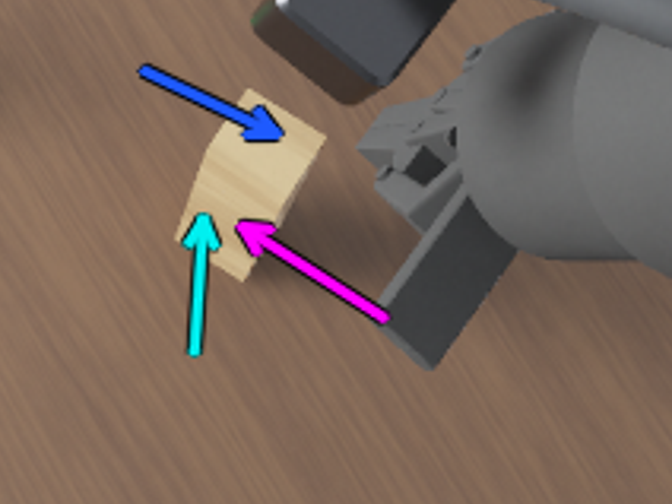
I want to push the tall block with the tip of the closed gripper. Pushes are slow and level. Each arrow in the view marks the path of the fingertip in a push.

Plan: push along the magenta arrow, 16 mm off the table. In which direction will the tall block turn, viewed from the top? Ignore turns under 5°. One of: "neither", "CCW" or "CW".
neither
